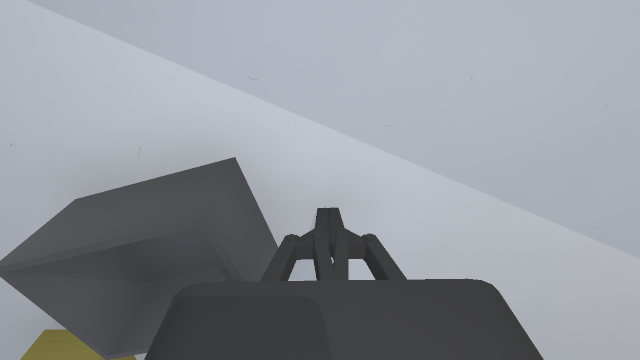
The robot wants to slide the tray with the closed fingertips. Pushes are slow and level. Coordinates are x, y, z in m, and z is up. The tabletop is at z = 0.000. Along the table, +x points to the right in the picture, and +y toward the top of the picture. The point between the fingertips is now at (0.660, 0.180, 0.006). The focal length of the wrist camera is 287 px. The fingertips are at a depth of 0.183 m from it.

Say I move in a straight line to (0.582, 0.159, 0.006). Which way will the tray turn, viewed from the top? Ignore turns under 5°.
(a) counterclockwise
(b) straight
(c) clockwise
c
